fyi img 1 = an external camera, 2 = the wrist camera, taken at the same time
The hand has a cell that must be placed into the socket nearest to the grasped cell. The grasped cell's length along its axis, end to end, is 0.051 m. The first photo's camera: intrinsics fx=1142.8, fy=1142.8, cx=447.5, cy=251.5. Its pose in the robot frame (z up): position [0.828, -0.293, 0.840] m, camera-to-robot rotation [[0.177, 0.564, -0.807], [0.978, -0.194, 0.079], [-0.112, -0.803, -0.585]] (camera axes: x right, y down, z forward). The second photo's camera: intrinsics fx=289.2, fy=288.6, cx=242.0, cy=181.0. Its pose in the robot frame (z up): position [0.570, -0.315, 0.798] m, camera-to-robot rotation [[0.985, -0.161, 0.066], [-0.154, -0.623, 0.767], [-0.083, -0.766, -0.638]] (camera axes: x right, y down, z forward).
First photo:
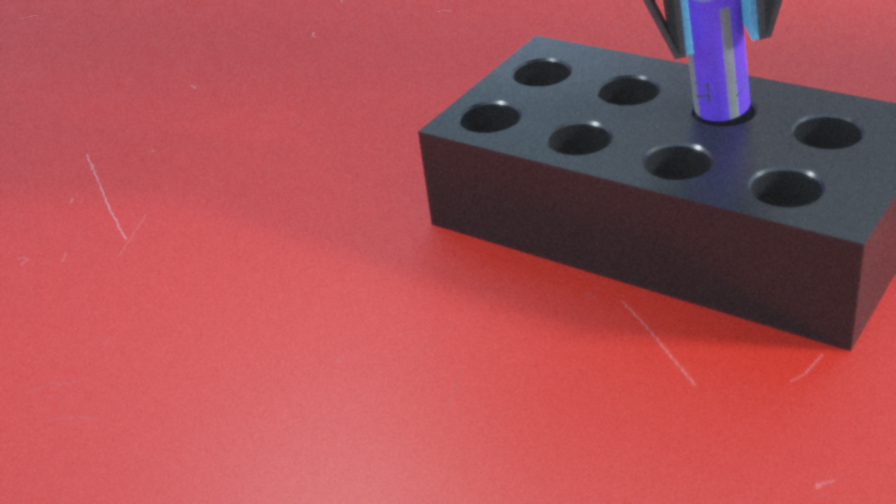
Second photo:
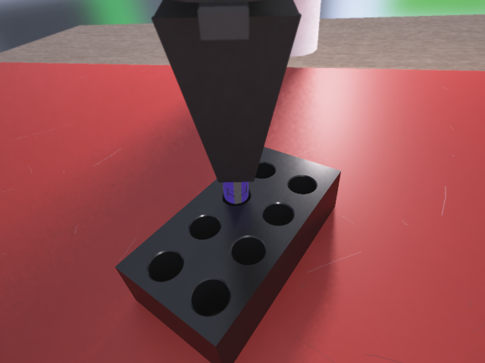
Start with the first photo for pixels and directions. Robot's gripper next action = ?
Tilt the cell's top 6 deg to the right and 6 deg further from the camera, pivoting on its leading end. Then guide it straight in.
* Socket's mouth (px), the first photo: x=723, y=109
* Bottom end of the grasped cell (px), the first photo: x=722, y=106
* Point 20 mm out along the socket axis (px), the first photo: x=725, y=40
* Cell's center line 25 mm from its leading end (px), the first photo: x=713, y=23
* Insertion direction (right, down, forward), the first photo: [0.11, 0.80, 0.59]
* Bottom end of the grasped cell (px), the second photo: x=236, y=194
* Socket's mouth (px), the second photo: x=236, y=195
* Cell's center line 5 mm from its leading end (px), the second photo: x=236, y=188
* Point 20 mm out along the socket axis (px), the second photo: x=232, y=168
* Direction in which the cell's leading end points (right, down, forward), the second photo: [0.01, 0.68, 0.73]
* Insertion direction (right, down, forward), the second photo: [0.08, 0.77, 0.64]
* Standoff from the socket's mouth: 1.1 mm
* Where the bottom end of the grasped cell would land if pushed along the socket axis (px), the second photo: x=236, y=195
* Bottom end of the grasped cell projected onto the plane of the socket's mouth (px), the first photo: x=721, y=109
